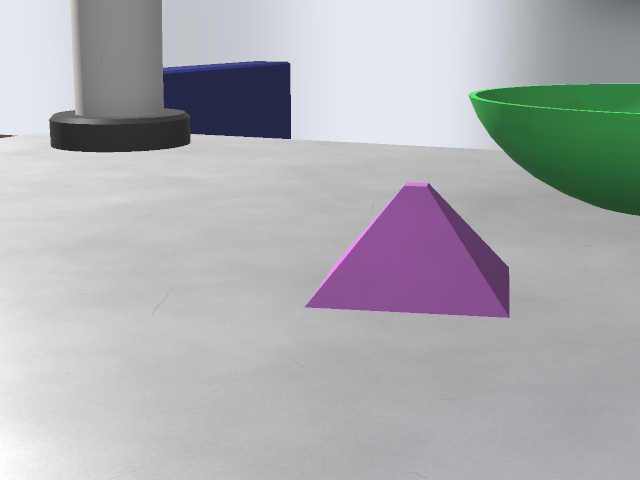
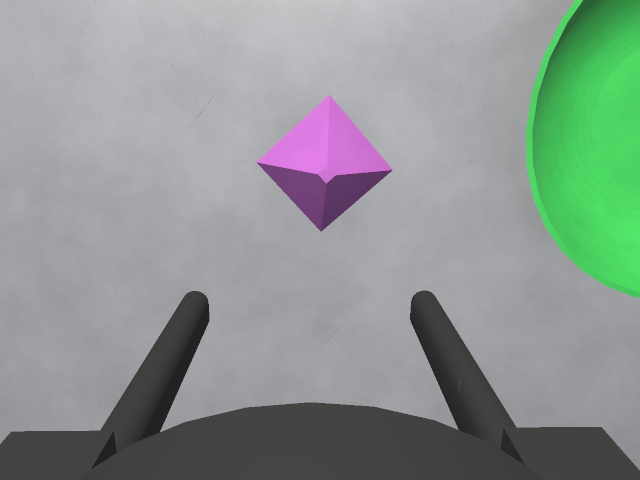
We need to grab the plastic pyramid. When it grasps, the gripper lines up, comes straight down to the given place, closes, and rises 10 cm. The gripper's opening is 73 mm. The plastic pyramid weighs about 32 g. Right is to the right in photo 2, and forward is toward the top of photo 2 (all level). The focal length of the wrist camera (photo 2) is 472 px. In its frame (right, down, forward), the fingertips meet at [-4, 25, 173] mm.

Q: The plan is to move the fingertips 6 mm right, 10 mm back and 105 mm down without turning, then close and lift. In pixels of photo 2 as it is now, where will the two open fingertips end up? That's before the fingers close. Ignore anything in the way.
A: [257, 246] and [382, 246]

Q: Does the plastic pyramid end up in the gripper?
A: No.
